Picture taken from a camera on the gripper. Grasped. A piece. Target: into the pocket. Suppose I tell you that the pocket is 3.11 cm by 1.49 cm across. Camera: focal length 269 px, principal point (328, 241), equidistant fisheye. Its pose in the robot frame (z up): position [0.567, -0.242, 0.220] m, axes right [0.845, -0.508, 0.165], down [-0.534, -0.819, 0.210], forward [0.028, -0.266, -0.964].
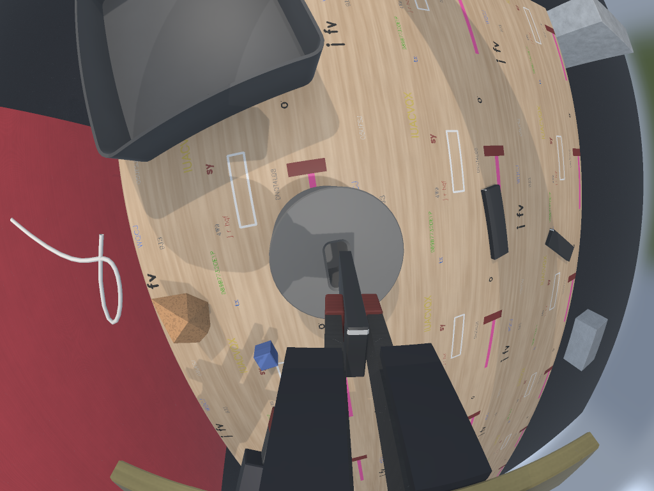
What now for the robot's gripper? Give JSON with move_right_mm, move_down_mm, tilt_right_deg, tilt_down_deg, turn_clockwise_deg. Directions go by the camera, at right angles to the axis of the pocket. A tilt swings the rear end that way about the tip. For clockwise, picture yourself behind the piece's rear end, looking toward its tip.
{"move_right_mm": -1.0, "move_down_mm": 1.9, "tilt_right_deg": 9, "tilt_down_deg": -4, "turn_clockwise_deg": -9}
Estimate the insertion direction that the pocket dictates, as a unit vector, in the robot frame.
[0.00, 0.00, -1.00]
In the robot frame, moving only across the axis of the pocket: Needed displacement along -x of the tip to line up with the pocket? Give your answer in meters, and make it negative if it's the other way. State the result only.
0.0018
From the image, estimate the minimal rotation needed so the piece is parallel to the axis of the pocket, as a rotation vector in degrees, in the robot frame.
[1, 10, 0]
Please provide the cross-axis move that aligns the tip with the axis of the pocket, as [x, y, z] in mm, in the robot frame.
[-1.8, -1.1, 0.0]
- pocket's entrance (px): (339, 266)
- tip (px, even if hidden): (344, 268)
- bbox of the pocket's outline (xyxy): [324, 240, 353, 289]
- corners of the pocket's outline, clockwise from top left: (324, 245), (347, 240), (353, 285), (331, 289)
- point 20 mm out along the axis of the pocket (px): (346, 276)
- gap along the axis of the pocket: 0.0116 m
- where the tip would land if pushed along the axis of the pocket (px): (340, 263)
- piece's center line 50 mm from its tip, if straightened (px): (369, 303)
